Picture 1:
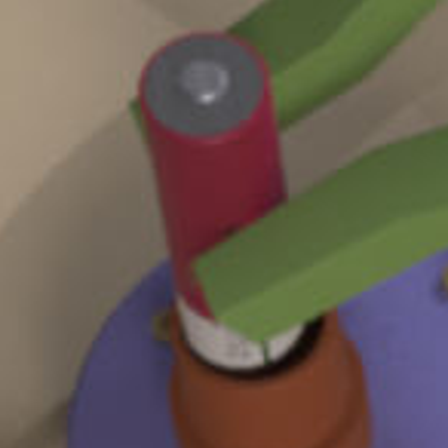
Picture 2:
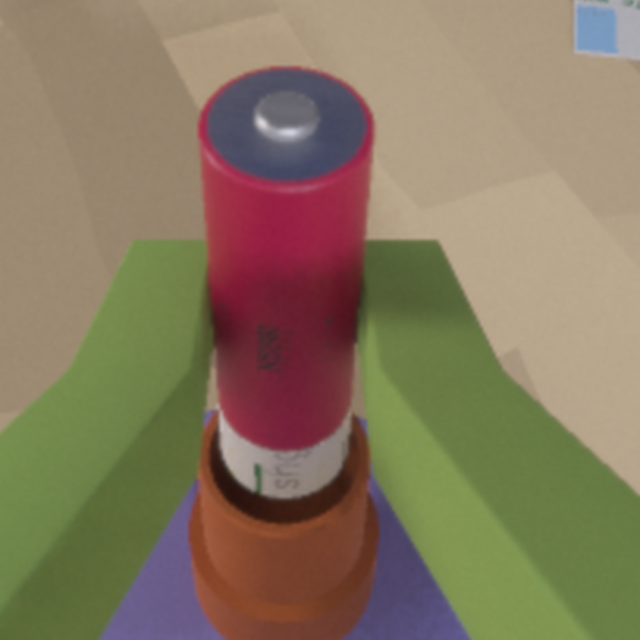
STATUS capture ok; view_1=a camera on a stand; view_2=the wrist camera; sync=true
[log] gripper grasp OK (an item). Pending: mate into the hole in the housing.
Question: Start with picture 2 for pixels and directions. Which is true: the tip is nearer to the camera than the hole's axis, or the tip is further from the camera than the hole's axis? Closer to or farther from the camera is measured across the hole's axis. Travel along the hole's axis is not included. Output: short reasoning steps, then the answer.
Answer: Picture 2: tip at (284, 440), hole at (283, 453)
Picture 1: tip at (243, 315), hole at (253, 317)
Let g be the gap along the axis, d the offset away from picture 2's camera, and s the offset to the right in picture 2
s ≈ 0.1 mm
In picture 2 it looks 1.4 mm out along the axis: 0.5 g + 0.87 d = 1.4
In picture 1 it looks 0.5 mm out along the axis: 0.5 g - 0.14 d + 0.86 s = 0.5
Solving: g = 1.1 mm, d = 1.0 mm
Answer: Further
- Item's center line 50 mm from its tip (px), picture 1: (203, 85)
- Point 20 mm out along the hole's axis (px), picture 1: (236, 230)
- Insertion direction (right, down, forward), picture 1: [0.01, 0.53, 0.85]
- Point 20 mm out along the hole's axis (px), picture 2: (284, 350)
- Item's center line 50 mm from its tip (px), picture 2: (286, 122)
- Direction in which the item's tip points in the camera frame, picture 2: [0.00, 0.68, 0.73]
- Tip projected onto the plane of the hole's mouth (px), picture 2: (284, 445)
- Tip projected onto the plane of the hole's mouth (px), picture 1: (244, 319)
